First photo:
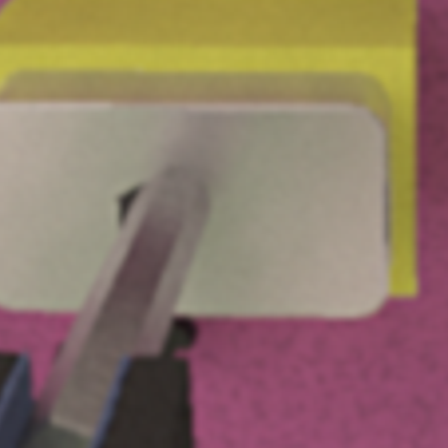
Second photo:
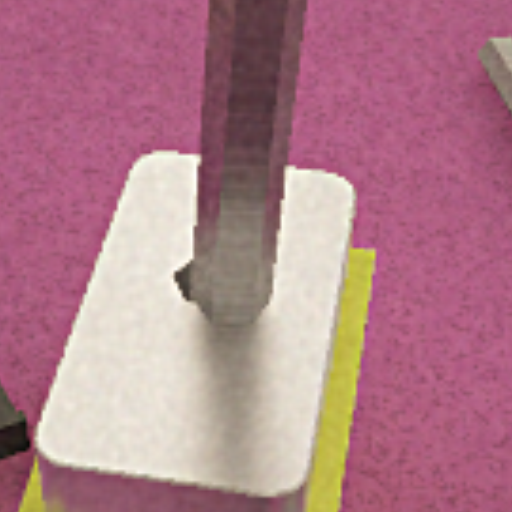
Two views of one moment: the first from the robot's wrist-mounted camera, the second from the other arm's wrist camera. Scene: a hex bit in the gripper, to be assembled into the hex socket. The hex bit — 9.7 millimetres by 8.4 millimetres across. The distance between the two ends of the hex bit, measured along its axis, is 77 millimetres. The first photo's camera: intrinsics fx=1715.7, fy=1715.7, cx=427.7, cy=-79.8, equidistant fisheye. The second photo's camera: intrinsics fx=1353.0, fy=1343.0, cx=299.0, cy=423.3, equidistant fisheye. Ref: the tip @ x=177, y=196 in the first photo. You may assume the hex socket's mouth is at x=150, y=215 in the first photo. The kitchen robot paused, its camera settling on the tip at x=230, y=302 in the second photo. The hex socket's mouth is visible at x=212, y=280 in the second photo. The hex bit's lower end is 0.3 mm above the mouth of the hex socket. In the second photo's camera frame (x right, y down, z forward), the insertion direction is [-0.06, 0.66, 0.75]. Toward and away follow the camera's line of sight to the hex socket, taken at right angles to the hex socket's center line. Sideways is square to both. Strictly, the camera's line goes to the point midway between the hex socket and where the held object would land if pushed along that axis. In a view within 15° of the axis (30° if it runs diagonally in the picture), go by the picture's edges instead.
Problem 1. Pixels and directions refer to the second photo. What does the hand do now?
Roll the hex bit 11° clockwise, as seen from its rear end. Move the hex bit 2.3 mm to the left and 4.1 mm away from the viewer. Then slide it straight in.
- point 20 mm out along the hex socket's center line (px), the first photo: x=126, y=273
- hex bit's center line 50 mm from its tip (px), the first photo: x=113, y=346
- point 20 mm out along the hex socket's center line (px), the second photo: x=216, y=150
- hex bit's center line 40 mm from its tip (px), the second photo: x=256, y=20
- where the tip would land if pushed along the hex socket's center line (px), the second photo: x=230, y=304
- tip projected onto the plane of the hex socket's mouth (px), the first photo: x=177, y=195
